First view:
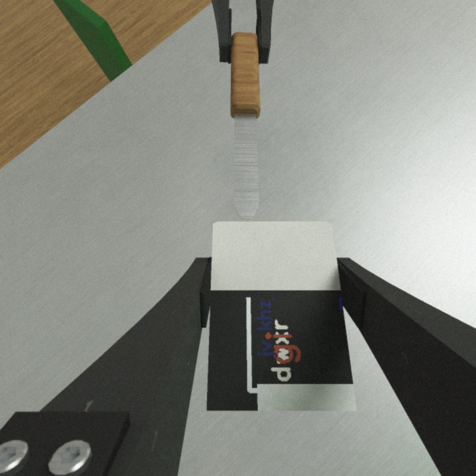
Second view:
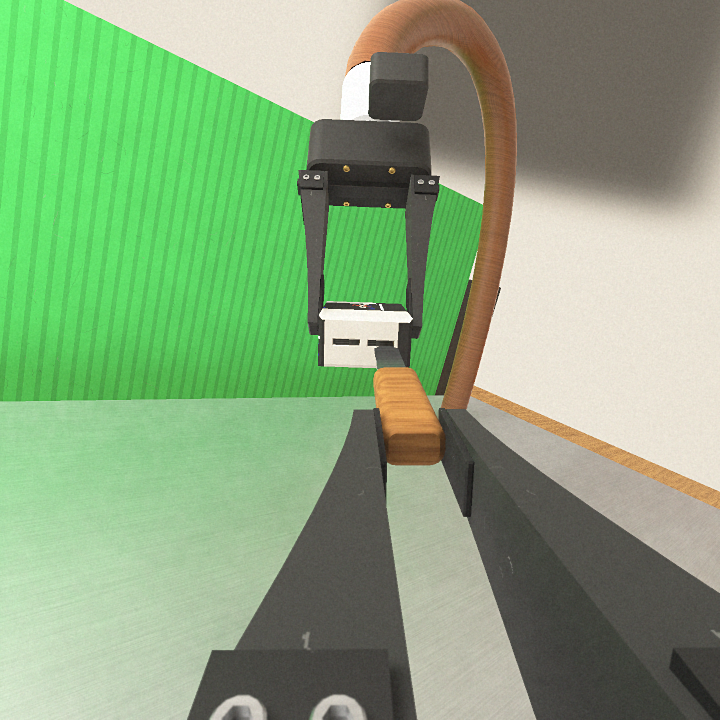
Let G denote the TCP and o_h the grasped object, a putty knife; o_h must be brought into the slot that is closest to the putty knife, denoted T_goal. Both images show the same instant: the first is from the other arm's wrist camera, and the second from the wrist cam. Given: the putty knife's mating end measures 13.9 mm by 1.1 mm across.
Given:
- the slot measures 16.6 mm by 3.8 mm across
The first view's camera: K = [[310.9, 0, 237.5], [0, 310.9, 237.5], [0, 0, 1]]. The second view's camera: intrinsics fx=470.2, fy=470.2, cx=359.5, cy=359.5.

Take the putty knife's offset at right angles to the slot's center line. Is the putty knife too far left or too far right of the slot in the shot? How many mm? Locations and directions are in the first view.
Left, 2 mm

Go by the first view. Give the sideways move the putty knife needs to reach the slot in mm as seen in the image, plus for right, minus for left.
+2 mm

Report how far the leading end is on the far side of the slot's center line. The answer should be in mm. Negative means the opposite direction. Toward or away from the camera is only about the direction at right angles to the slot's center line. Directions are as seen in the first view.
0

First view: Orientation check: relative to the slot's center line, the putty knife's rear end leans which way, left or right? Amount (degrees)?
0°

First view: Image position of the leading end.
(246, 218)

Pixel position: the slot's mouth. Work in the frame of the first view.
(250, 232)

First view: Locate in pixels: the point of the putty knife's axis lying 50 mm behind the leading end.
(245, 145)

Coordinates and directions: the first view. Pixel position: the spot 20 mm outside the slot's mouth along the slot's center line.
(250, 200)

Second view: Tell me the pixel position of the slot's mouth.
(381, 343)

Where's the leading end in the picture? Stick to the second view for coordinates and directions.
(385, 346)

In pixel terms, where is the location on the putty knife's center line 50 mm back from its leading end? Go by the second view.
(391, 367)

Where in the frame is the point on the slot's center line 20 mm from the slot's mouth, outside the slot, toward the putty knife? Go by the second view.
(382, 350)

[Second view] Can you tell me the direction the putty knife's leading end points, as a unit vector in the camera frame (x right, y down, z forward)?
[-0.01, -0.23, 0.97]

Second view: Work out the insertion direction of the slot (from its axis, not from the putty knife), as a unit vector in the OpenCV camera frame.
[-0.01, -0.23, 0.97]

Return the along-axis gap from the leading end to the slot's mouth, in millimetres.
9 mm

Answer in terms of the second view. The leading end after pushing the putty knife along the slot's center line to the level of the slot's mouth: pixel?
(384, 343)

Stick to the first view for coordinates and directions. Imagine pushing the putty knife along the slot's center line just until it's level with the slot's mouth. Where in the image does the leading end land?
(246, 232)
